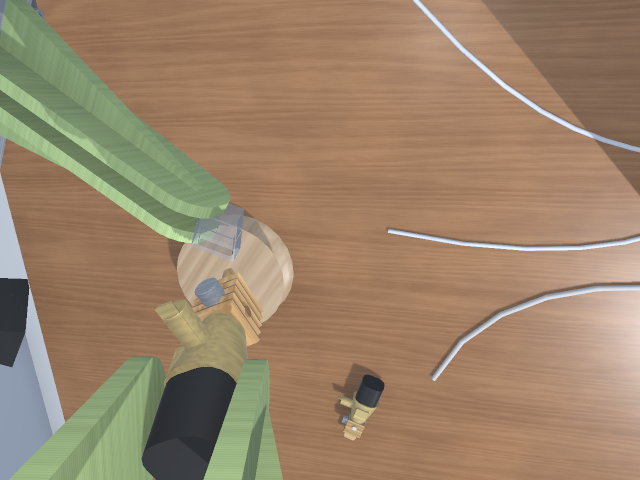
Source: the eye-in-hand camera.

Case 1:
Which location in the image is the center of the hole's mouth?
(215, 247)

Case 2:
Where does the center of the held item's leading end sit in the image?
(235, 279)

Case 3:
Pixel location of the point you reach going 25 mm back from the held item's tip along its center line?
(220, 343)

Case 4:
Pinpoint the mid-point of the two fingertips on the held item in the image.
(208, 394)

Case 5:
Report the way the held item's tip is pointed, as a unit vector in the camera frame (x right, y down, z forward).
[0.00, -0.52, 0.85]

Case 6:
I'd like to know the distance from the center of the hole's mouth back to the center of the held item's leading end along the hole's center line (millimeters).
9.2

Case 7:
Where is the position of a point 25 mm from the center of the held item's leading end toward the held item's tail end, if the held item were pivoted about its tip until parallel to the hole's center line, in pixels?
(229, 344)

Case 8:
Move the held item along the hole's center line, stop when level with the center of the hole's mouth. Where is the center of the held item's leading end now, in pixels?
(237, 259)

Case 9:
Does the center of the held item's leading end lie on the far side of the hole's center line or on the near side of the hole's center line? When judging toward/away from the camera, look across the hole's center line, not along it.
Far side

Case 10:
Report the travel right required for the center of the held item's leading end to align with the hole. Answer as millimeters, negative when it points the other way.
-6.4

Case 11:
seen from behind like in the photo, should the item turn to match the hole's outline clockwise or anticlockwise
anticlockwise

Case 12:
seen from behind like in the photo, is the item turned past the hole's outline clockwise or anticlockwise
clockwise

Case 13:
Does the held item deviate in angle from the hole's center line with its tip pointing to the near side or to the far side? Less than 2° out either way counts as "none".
none

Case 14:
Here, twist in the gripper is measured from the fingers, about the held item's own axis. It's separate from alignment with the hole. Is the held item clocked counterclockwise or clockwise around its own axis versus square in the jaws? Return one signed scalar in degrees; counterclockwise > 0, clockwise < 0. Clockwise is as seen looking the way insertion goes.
26.3

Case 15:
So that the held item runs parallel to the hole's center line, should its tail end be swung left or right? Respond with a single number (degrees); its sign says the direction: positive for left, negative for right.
-4.4

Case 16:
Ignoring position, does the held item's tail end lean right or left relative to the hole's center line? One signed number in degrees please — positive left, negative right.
4.4
